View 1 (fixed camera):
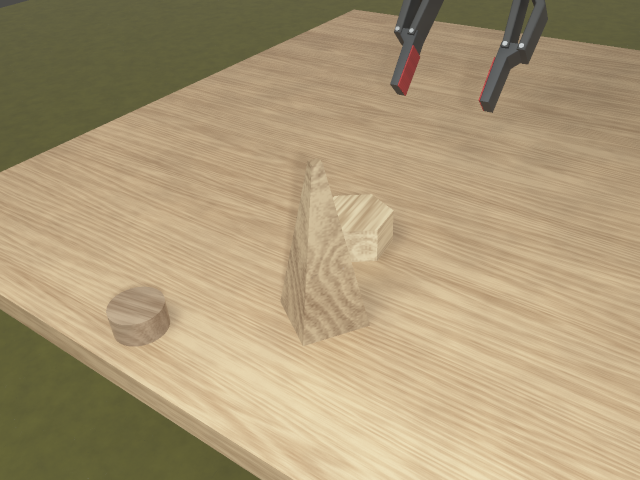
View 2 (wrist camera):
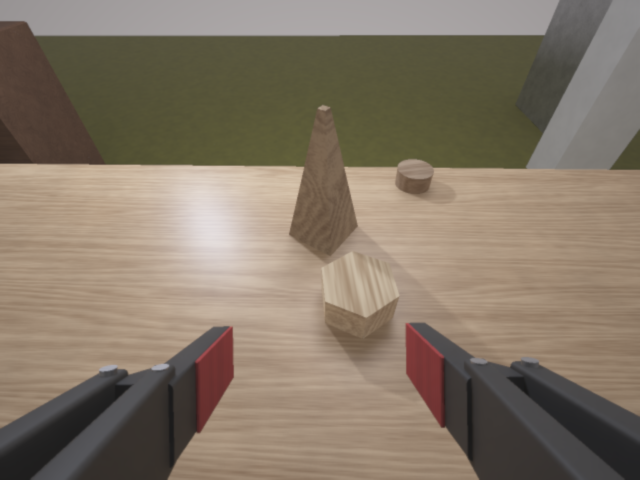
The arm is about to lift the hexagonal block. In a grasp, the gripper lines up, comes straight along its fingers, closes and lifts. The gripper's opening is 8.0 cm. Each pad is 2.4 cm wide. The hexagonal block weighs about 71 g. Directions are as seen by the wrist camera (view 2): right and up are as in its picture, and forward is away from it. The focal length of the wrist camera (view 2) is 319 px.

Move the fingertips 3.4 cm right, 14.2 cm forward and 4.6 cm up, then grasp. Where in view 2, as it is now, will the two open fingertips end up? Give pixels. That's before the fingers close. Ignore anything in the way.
[313, 246] and [400, 245]

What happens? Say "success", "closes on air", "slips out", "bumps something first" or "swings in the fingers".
closes on air
